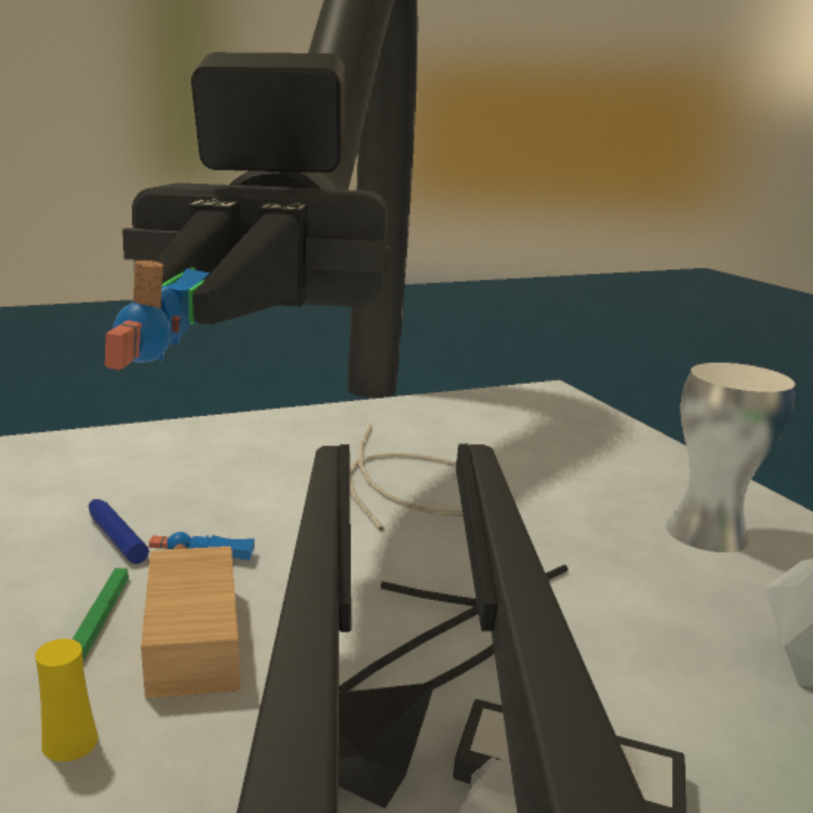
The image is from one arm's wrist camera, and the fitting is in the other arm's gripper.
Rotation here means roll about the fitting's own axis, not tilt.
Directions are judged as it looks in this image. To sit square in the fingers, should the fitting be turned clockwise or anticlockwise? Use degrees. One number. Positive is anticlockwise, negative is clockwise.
7
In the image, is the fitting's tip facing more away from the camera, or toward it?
toward
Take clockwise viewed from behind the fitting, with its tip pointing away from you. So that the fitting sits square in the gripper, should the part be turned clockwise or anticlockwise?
clockwise
